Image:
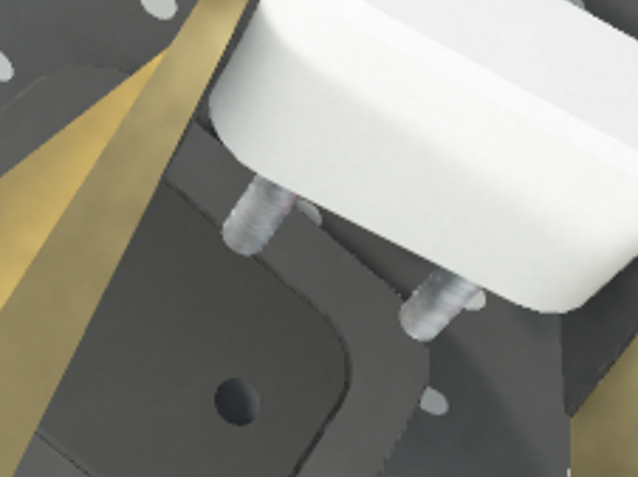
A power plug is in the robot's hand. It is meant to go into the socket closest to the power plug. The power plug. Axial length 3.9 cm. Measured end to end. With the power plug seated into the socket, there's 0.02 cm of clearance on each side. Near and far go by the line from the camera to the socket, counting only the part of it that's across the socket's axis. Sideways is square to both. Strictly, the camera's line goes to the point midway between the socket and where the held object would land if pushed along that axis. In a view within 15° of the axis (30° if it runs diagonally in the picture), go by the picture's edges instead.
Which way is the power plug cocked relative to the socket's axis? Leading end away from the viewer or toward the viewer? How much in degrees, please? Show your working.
If it were straight, the power plug would be seen about 38° from end-on
It's seen about 37° from end-on
Its back end leans 38 - 37 = 1° toward the viewer, so its leading end points away from the viewer
Answer: 1° away

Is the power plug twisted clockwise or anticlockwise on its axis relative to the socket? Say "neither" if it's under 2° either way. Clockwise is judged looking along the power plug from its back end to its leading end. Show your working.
Across its leading end, its midline runs from (222, 227) to (435, 331)
Matched to the socket, that would run from (234, 208) to (427, 352)
So it's rolled about 13° anticlockwise
Answer: Anticlockwise

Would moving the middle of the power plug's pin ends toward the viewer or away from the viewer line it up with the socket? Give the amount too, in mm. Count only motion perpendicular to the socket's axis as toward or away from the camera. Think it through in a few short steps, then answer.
Leading end at (331, 280), socket at (162, 340)
Gap along the axis ≈ 12.8 mm
Pushed straight in, it lands at (273, 333)
Its miss has a component of 84.5 px away from the viewer
Scale that way ≈ 8.82 px/mm
Offset = 84.5 / 8.82 = 9.6 mm
Answer: 9.6 mm toward

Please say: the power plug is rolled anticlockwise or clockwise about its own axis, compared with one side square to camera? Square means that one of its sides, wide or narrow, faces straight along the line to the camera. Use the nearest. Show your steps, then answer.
Across its leading end, its midline runs from (222, 227) to (435, 331)
Square to the camera, that would run from (238, 204) to (424, 356)
So it's rolled about 16° anticlockwise
Answer: Anticlockwise

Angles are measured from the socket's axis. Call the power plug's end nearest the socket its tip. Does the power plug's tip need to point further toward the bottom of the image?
No

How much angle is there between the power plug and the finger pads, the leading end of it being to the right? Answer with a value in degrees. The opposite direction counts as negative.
0

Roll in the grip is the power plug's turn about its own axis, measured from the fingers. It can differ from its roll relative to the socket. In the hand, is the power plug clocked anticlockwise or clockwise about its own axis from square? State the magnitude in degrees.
0°
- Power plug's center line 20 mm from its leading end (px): (422, 169)
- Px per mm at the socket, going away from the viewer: 9.4
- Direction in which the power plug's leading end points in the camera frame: [-0.49, 0.59, 0.64]
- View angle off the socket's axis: 31°
